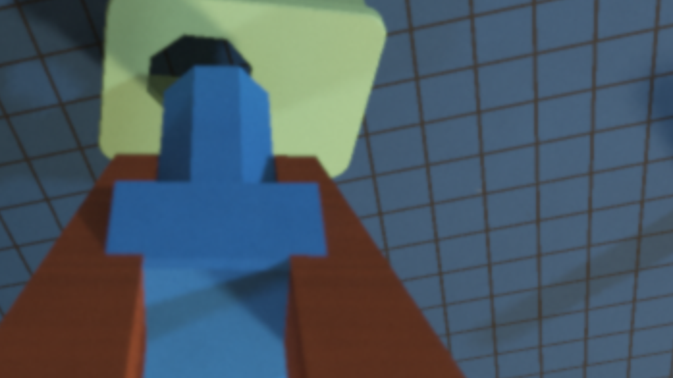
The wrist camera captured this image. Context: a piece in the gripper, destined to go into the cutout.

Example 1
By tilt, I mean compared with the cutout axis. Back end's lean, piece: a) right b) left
b
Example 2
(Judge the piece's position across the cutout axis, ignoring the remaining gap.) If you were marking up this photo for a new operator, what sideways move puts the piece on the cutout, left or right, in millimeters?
Left, 3.1 mm
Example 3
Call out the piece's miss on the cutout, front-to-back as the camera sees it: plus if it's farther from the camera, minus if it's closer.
+1.9 mm
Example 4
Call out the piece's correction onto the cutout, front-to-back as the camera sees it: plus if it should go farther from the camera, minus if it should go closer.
-1.9 mm
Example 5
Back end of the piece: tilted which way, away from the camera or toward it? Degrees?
Toward the camera, 2°
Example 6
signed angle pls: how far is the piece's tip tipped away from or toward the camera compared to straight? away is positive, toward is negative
+2°
